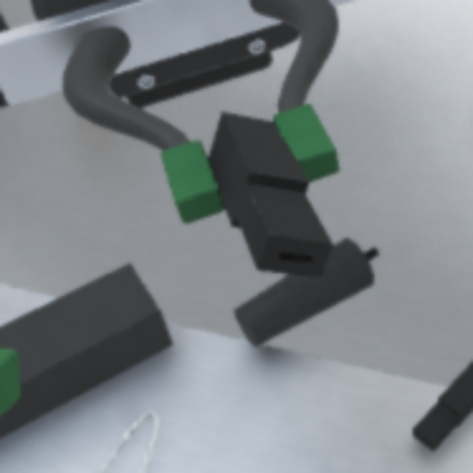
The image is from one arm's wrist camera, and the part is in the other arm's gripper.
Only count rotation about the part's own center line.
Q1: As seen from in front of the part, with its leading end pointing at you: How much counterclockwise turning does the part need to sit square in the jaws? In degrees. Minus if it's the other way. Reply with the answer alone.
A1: +31

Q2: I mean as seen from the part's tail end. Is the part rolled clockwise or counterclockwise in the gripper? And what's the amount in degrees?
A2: 31 degrees counterclockwise

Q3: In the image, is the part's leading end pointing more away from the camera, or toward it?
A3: Toward

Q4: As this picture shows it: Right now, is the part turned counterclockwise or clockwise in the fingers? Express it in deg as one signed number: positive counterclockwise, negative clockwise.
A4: -31
